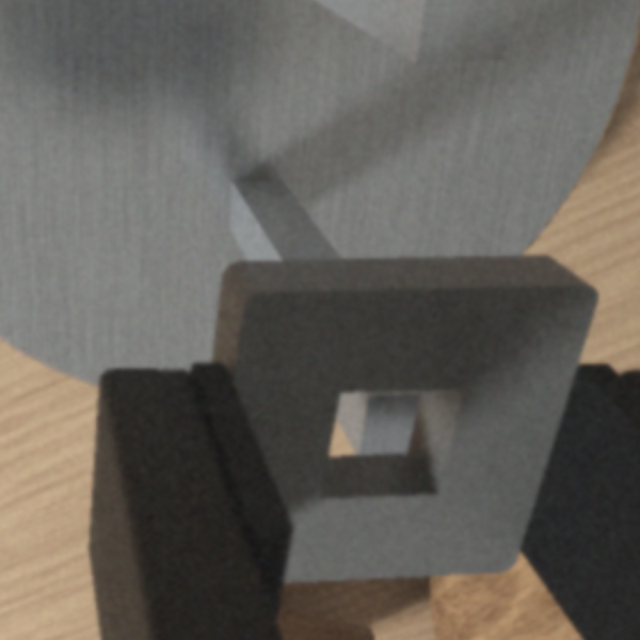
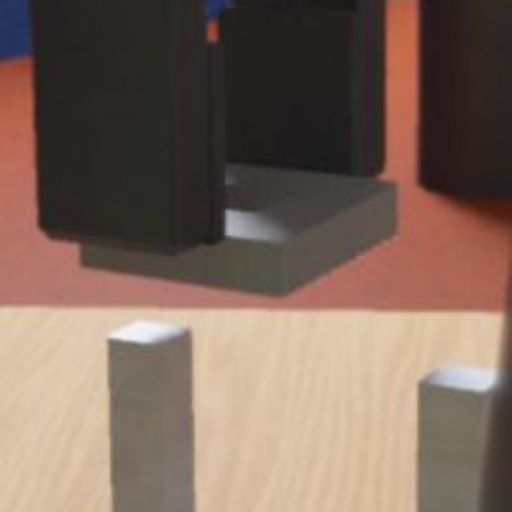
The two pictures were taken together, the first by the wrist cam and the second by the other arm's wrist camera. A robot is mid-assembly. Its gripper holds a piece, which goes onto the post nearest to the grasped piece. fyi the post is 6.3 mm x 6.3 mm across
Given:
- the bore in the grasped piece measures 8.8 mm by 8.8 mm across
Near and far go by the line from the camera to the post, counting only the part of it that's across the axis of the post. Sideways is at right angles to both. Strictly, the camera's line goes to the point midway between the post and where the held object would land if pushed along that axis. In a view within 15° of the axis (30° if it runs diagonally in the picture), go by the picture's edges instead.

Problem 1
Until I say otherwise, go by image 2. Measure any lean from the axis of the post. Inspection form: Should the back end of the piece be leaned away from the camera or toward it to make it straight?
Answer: The back end should be leaned 3° away from the camera.
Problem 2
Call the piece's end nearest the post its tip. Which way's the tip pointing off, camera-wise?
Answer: Away from the camera.
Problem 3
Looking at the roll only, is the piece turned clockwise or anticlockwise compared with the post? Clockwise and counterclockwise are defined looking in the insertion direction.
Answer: clockwise
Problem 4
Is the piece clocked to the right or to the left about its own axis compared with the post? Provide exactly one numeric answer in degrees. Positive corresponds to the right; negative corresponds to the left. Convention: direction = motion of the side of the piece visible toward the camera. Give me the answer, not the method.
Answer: -3
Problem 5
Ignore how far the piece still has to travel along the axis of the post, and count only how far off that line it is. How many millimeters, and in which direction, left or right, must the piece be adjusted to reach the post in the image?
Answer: 9.3 mm, left
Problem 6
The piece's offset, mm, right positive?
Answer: 9.3 mm
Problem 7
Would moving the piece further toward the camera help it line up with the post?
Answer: Yes
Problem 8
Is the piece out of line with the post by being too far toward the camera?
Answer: No
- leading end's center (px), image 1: [361, 405]
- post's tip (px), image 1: [400, 426]
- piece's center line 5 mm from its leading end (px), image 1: [388, 441]
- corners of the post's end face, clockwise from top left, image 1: [367, 396], [443, 392], [432, 456], [358, 459]
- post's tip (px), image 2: [149, 332]
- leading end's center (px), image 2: [241, 251]
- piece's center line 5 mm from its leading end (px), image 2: [239, 203]
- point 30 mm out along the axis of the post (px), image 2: [143, 36]
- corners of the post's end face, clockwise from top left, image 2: [106, 336], [139, 321], [192, 328], [161, 344]
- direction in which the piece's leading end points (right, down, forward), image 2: [0.05, 0.96, 0.26]
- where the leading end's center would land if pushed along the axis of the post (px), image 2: [241, 325]
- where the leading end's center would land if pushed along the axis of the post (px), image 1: [332, 357]
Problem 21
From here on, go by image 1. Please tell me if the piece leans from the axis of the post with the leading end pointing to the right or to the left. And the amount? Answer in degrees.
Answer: 3° left
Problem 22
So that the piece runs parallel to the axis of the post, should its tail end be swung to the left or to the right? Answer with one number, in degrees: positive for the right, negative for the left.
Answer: -3
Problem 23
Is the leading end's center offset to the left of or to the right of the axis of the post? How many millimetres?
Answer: 1.6 mm left
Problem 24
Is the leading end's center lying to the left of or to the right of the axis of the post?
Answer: left
